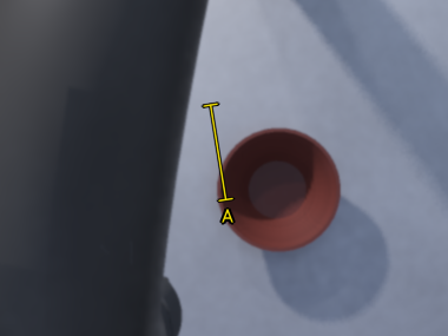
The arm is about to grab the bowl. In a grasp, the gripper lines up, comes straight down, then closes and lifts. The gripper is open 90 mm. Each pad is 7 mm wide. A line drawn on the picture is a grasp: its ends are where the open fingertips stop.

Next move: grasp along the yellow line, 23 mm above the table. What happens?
A finger hits the bowl on the way in.
